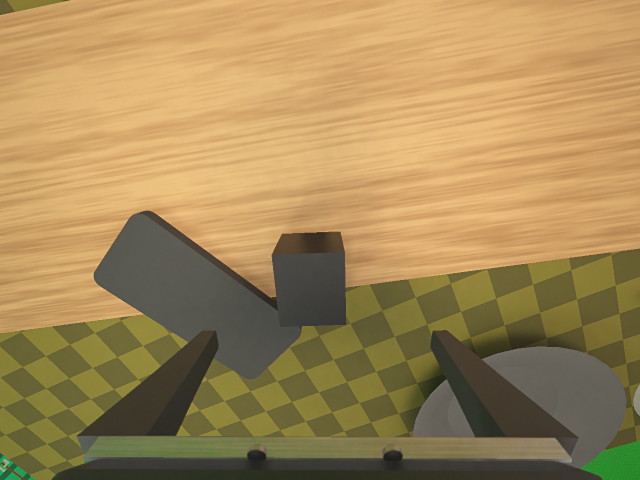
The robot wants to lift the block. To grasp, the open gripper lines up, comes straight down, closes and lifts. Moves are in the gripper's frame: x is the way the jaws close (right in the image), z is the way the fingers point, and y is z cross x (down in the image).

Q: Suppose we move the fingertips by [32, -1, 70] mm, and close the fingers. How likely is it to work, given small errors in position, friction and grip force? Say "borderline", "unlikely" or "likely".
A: unlikely

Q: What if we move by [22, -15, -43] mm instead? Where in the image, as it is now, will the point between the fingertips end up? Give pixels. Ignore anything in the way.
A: [401, 398]

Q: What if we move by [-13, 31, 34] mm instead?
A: [302, 341]

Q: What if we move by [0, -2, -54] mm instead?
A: [324, 471]

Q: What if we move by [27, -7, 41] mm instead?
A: [368, 282]

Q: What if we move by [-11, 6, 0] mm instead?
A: [300, 349]

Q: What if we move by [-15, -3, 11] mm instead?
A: [294, 318]

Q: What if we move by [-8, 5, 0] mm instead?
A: [306, 348]
